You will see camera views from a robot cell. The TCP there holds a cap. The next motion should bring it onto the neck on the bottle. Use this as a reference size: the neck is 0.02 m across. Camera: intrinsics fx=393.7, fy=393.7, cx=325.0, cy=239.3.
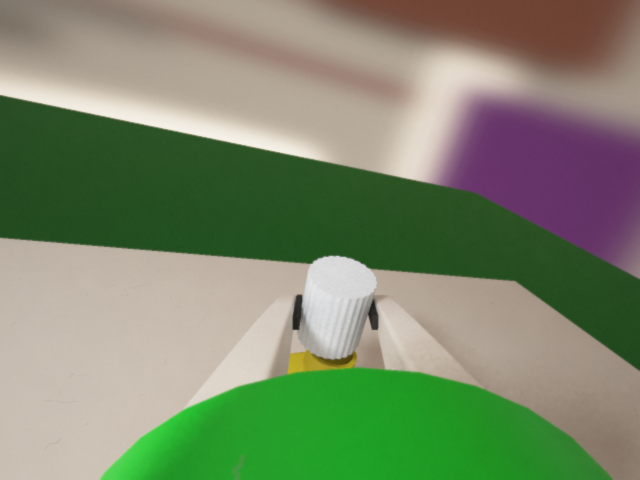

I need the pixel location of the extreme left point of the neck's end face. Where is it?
[309, 341]
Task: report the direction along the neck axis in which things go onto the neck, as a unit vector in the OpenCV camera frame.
[-0.27, 0.89, 0.37]
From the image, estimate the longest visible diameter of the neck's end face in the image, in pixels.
49 px
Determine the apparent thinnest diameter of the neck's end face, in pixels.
30 px
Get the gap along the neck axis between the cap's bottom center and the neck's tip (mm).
6 mm
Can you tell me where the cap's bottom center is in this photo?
[328, 334]
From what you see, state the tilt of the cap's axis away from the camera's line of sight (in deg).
46°
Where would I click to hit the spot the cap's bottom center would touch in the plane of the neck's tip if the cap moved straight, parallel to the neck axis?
[323, 347]
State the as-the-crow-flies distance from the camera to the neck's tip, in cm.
15.9 cm
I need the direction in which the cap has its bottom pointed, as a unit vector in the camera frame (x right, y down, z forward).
[-0.18, 0.84, 0.51]
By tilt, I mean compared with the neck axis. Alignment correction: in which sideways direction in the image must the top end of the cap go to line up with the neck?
Right
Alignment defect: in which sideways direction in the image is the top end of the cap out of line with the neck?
Left
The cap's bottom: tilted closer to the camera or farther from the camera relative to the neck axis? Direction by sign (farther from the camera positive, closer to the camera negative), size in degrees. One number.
10
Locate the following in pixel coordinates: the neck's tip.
[332, 350]
